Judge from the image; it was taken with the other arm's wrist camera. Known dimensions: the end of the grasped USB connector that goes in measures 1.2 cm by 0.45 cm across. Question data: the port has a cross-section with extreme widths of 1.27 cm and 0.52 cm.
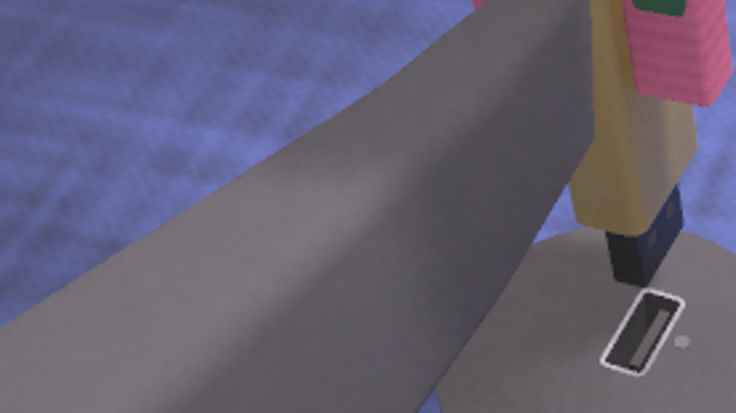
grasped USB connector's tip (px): (650, 253)
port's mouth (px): (643, 331)
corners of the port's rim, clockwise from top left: (645, 291), (682, 302), (641, 374), (603, 362)
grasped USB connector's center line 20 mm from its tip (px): (629, 134)
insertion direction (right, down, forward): [0.00, 0.75, 0.66]
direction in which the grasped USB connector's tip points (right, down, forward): [0.07, 0.76, 0.64]
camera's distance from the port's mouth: 21.7 cm
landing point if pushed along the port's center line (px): (653, 302)
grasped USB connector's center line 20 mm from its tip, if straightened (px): (641, 137)
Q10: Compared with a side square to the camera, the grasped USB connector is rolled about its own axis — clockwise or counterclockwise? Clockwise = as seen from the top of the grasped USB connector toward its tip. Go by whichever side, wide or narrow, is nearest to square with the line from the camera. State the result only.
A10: clockwise
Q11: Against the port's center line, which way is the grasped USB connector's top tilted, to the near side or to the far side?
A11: far side
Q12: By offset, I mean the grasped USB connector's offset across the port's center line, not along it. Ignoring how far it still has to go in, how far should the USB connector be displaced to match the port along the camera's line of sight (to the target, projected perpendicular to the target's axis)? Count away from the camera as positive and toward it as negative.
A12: -4.7 mm
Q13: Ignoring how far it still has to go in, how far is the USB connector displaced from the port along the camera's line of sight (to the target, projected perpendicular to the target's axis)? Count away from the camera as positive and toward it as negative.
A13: +4.7 mm
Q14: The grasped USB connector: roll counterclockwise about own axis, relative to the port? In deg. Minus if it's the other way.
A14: 0.0
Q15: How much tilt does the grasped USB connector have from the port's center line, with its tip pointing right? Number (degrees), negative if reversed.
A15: 4.0
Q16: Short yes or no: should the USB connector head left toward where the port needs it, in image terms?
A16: Yes
